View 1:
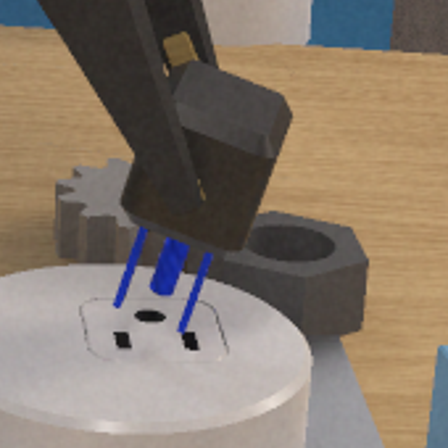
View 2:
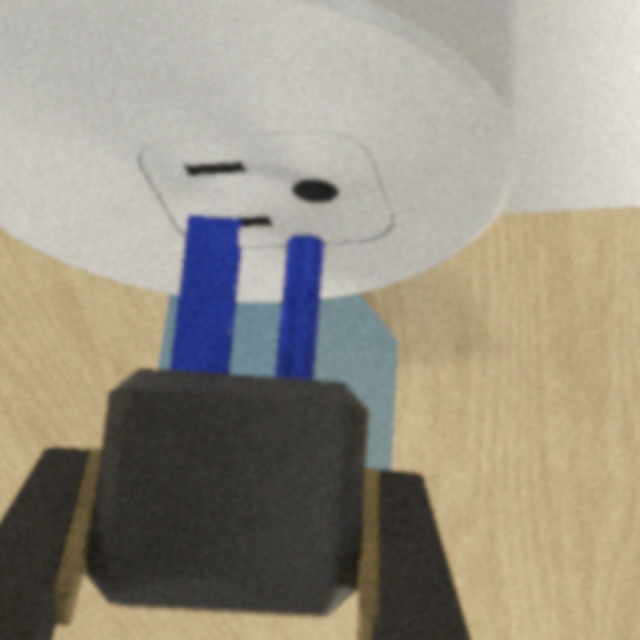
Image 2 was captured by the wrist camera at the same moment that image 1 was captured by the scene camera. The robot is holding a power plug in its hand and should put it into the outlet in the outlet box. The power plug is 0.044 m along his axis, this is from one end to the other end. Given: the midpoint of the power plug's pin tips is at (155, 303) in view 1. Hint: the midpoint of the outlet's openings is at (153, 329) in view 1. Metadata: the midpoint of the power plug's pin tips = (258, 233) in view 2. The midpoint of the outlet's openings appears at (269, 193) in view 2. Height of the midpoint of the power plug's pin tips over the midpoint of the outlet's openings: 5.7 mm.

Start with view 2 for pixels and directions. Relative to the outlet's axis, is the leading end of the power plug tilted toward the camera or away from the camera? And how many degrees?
toward, 15°
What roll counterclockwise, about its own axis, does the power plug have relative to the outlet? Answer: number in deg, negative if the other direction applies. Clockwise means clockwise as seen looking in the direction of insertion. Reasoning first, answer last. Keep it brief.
Across its leading end, its midline runs from (190, 228) to (325, 239)
Matched to the outlet, that would run from (194, 233) to (323, 233)
So it's rolled about 16° clockwise
Answer: -16
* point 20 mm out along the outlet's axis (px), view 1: (158, 231)
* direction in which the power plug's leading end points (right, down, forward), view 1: [-0.36, 0.80, 0.48]
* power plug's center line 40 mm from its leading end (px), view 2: (224, 576)
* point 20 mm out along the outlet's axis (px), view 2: (252, 339)
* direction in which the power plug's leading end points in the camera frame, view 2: [0.05, -0.93, 0.36]
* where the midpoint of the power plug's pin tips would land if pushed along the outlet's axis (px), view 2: (263, 194)
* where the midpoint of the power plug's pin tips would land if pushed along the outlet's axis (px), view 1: (153, 331)
